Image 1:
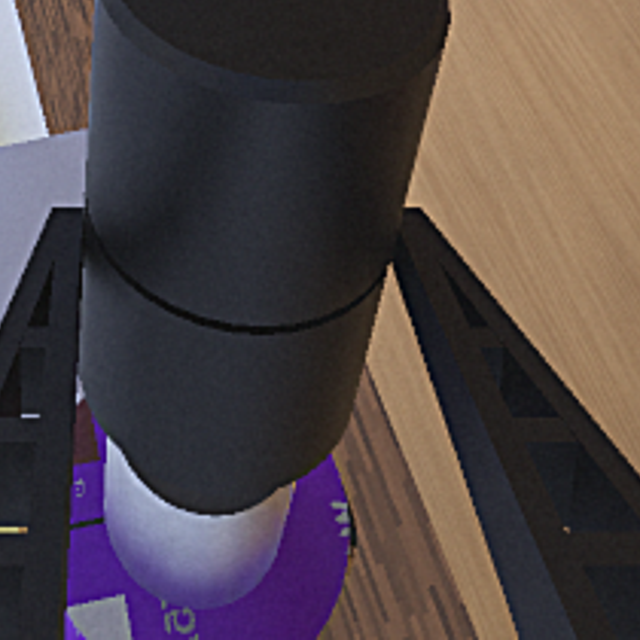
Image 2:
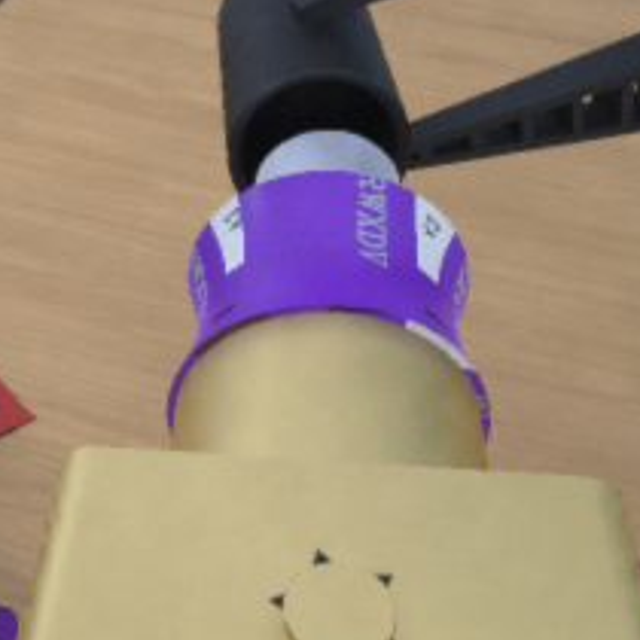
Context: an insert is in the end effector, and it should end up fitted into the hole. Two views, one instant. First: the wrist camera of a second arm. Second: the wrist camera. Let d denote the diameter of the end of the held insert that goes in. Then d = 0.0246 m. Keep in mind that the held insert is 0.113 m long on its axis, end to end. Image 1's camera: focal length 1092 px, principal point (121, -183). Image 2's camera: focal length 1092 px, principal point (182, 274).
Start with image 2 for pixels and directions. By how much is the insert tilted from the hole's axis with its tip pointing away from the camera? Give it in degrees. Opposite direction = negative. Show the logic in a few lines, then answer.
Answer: If it were straight, the insert would be seen about 33° from end-on
It's seen about 35° from end-on
Its rear end leans 35 - 33 = 2° away from the camera, so its tip points toward the camera
Answer: -2
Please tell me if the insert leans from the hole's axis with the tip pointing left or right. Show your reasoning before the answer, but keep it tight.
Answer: Tip at (326, 188)
50 mm back along its center line: (325, 401)
If it were straight, that would be at (368, 389)
The difference has a component of 45.0 px left
At about 7.48 px/mm, that's 45.0 / 7.48 = 6.0 mm
Its rear end leans asin(6.0 / 50) = 7° that way, so its tip points right
Answer: right
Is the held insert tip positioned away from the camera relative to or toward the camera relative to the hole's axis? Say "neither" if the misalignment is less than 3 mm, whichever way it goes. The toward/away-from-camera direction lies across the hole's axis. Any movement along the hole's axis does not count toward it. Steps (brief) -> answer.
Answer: Image 2: tip at (326, 188), hole at (319, 155)
Image 1: tip at (207, 412), hole at (215, 355)
Let g be the gap along the axis, d the offset away from image 2's camera, and s the offset to the right in image 2
s ≈ 0.0 mm
In image 2 it looks 5.8 mm out along the axis: 0.52 g + 0.85 d = 5.8
In image 1 it looks 6.4 mm out along the axis: 0.58 g - 0.15 d + 0.8 s = 6.4
Solving: g = 11.1 mm, d = 0.1 mm
Answer: neither
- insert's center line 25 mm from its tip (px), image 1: (193, 502)
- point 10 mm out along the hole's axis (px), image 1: (207, 407)
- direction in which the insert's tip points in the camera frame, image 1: [0.03, -0.81, -0.58]
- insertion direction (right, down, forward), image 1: [0.05, -0.88, -0.48]
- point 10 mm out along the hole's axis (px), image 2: (326, 185)
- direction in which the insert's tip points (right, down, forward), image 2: [0.10, -0.64, 0.76]
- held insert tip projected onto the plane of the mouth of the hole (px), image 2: (319, 155)
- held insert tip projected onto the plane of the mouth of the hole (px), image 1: (215, 355)
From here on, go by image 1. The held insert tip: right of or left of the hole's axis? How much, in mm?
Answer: 0.0 mm
